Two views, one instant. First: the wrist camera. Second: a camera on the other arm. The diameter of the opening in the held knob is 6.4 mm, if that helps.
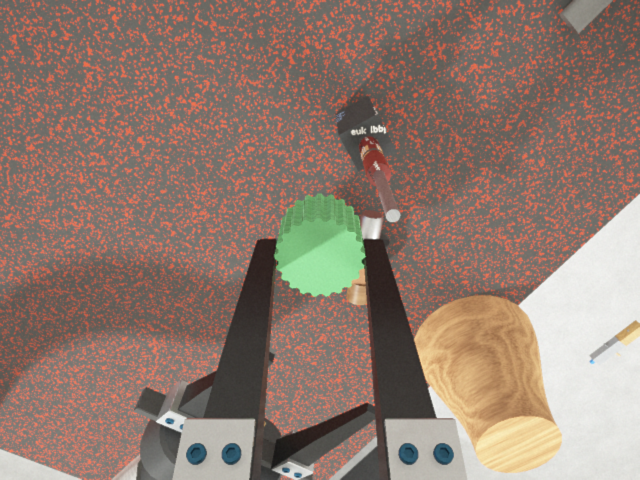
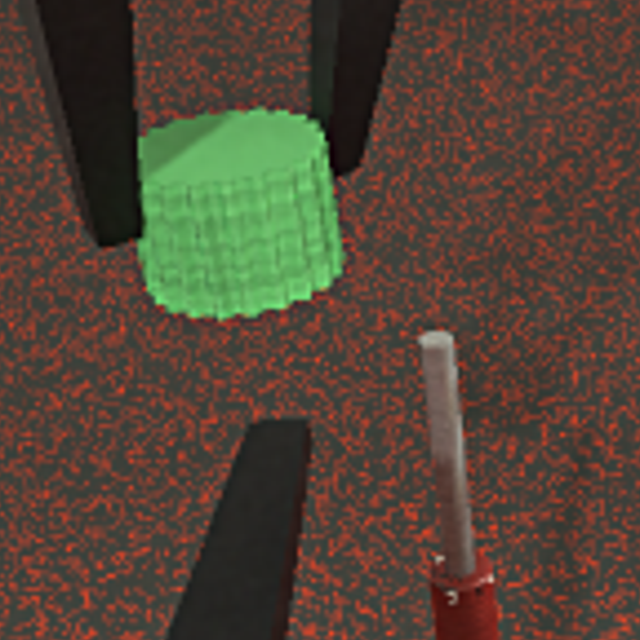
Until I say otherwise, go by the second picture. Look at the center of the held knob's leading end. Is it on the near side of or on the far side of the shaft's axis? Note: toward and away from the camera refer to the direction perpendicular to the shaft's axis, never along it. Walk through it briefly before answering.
The second picture: leading end at [246, 272], shaft at [436, 339]
The first picture: leading end at [320, 230], shaft at [393, 215]
Let g be the gap along the axis, d the offset away from the second picture's camera, and s the offset to the right in the second picture
s ≈ -29.3 mm
In the second picture it looks 13.4 mm out along the axis: 0.88 g + 0.48 d + 0.03 s = 13.4
In the first picture it looks -3.6 mm out along the axis: 0.44 g - 0.59 d + 0.67 s = -3.6
Solving: g = 22.1 mm, d = -10.7 mm
Answer: Near side

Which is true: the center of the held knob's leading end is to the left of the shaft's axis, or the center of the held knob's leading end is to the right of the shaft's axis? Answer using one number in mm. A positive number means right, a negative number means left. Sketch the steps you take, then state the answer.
Leading end at [246, 272], shaft at [436, 339]
Gap along the axis ≈ 22.1 mm
Pushed straight on, it lands at [269, 392]
Its miss has a component of 172.9 px left
Scale that way ≈ 5.91 px/mm
Offset = 172.9 / 5.91 = 29.3 mm
Answer: -29.3

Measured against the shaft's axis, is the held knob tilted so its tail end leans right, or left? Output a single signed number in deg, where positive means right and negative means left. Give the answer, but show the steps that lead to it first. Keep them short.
Leading end at [246, 272]
20 mm back along its center line: [222, 152]
If it were straight, that would be at [224, 151]
The difference has a component of 2.0 px left
At about 6.83 px/mm, that's 2.0 / 6.83 = 0.3 mm
Its tail end leans asin(0.3 / 20) = 1° that way, so its leading end points right
Answer: -1
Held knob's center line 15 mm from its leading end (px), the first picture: [320, 250]
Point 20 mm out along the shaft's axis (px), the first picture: [400, 237]
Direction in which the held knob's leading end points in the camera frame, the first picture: [0.02, -0.46, 0.89]
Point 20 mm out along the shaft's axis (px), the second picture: [425, 235]
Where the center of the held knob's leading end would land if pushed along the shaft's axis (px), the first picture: [320, 207]
